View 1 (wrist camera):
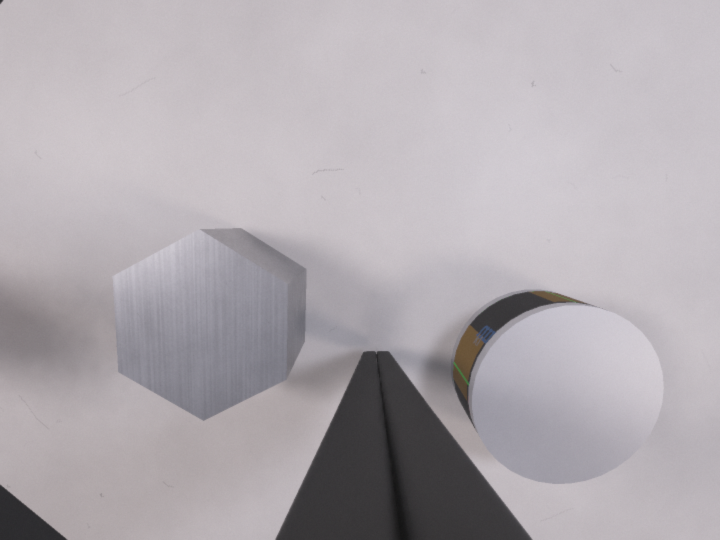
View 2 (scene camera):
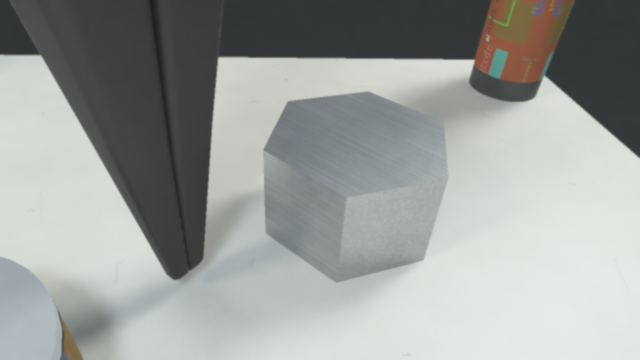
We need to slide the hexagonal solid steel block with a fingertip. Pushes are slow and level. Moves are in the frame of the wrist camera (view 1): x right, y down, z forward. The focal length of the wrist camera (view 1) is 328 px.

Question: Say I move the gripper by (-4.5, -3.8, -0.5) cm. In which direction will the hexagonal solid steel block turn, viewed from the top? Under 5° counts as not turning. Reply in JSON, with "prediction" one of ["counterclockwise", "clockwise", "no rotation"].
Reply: {"prediction": "counterclockwise"}
